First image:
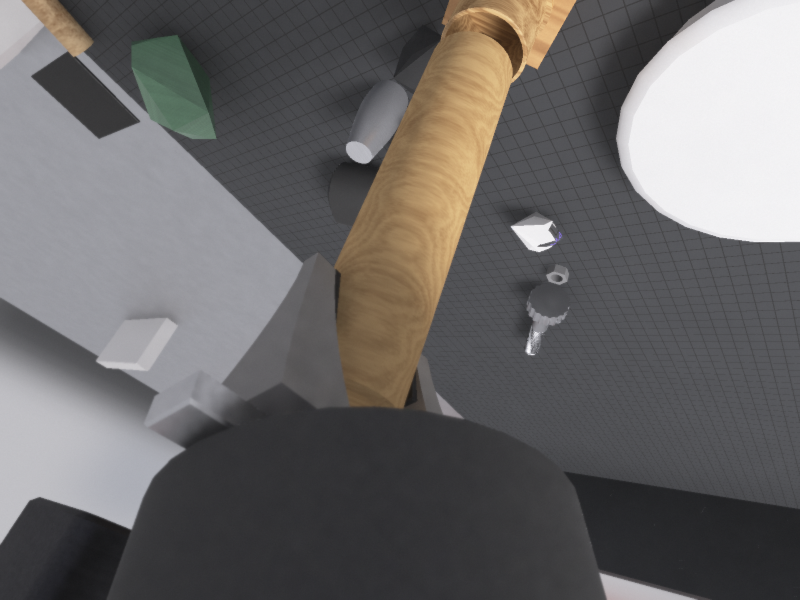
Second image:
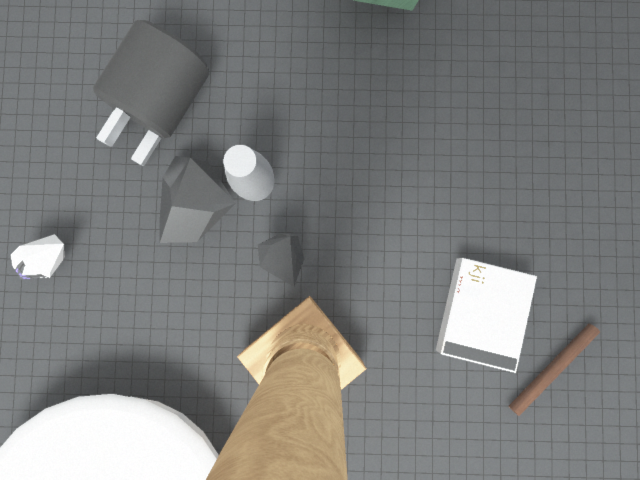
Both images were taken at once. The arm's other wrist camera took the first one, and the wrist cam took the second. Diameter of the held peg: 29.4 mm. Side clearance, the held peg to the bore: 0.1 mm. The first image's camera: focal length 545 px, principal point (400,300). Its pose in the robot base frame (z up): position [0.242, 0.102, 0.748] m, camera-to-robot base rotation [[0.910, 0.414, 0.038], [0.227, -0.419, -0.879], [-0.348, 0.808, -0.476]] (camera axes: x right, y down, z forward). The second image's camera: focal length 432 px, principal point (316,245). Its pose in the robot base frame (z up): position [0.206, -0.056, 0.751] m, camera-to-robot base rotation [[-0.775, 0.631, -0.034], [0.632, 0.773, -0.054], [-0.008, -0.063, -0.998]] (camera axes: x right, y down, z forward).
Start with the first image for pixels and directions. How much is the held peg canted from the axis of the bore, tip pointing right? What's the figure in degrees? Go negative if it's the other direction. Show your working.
Tip at (472,67)
50 mm back along its center line: (432,167)
If it were straight, that would be at (425,165)
The difference has a component of 6.8 px right
At about 3.24 px/mm, that's 6.8 / 3.24 = 2.1 mm
Its tail end leans asin(2.1 / 50) = 2° that way, so its tip points left
Answer: -2
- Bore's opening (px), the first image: (482,52)
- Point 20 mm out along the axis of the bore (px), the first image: (466,86)
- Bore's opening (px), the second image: (300,379)
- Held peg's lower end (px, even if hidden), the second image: (302,386)
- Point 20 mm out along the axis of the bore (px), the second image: (298,392)
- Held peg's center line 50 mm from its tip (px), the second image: (289,441)
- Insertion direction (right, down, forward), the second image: [0.01, 0.06, 1.00]
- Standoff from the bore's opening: 11.1 mm
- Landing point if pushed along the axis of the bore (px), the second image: (303,378)
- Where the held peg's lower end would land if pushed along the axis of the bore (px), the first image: (480,49)
